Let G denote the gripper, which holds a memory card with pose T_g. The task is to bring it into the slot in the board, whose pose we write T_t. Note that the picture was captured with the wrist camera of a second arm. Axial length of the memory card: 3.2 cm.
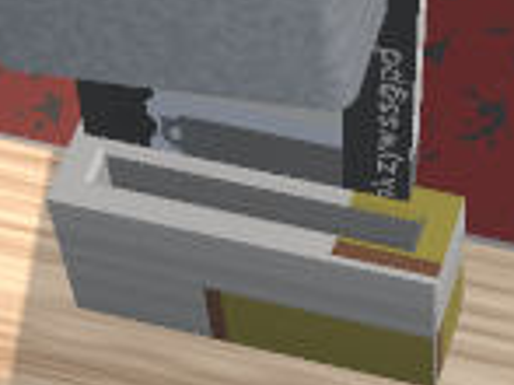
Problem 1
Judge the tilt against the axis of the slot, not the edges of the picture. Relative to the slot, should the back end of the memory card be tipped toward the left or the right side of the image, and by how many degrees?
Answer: Toward the left side, 3 degrees
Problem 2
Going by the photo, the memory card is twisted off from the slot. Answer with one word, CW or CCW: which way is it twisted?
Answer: CCW
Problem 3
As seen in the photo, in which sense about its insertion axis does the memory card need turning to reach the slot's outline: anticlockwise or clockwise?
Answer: clockwise
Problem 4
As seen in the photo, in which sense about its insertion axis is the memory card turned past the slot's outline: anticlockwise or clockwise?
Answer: anticlockwise
